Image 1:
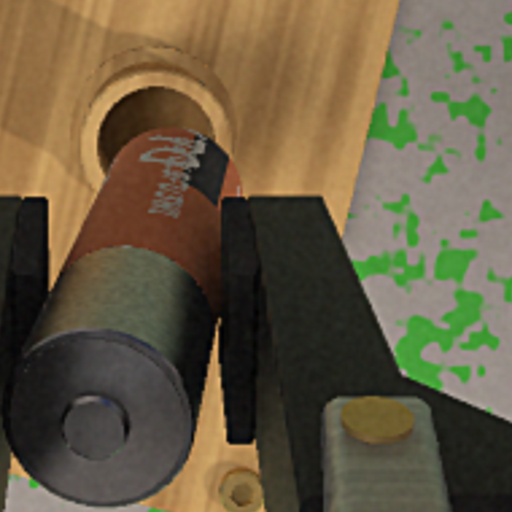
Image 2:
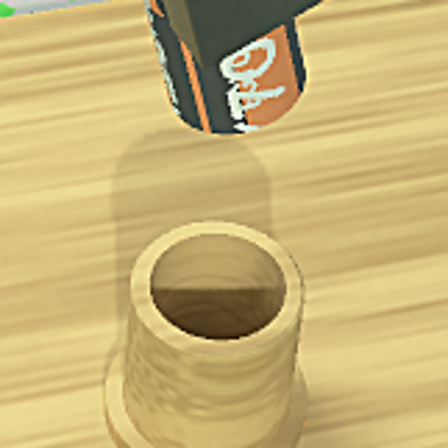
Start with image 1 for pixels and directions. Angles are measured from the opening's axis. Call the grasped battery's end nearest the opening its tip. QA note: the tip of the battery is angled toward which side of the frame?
Right
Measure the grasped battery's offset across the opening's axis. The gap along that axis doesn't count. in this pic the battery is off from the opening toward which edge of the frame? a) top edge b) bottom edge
b
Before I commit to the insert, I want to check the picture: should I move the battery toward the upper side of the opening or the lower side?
Move it toward the upper side in the picture.
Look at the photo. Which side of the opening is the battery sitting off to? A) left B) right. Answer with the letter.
B
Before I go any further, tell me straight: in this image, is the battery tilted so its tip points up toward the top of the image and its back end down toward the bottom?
Yes
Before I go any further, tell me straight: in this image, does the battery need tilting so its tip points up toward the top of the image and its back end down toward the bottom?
No
